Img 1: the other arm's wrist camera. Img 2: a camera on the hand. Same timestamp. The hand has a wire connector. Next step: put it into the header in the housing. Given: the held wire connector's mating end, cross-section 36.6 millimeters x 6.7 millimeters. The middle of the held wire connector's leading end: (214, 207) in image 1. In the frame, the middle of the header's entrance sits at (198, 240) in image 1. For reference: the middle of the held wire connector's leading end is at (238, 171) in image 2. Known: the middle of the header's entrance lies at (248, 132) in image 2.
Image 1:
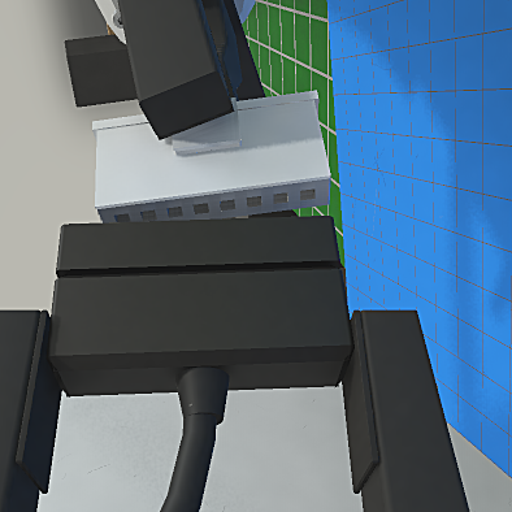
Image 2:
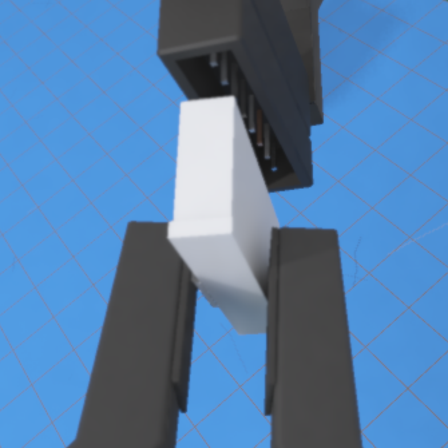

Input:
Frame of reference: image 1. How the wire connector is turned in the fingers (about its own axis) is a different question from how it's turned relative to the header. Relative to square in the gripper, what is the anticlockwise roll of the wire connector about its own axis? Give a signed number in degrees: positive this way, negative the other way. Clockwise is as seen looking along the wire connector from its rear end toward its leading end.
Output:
11.5

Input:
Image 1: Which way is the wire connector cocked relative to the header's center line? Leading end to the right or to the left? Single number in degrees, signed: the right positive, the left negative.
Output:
2.2

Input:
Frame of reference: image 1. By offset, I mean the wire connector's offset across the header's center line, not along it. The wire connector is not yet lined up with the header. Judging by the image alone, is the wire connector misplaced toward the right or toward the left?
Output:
Toward the right

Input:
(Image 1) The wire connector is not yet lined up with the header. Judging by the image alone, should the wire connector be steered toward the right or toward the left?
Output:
Toward the left

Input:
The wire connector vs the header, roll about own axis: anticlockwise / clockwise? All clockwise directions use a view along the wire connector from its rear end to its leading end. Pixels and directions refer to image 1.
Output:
clockwise

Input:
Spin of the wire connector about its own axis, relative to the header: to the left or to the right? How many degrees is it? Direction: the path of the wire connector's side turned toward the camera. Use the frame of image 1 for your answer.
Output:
left, 6.0 degrees

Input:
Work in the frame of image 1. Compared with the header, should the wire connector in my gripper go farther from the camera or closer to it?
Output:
It should go farther from the camera.

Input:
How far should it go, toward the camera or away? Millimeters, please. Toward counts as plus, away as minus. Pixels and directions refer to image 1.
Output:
-2 mm

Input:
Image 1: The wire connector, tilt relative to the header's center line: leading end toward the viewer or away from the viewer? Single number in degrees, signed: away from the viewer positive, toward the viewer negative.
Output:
0.1
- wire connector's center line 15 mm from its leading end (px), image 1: (208, 139)
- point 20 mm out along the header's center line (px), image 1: (196, 148)
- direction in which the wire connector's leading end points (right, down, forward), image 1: [0.08, 0.85, -0.52]
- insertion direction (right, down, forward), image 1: [0.04, 0.85, -0.52]
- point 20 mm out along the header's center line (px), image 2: (248, 260)
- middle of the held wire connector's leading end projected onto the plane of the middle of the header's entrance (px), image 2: (238, 143)
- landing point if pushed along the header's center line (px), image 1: (215, 230)
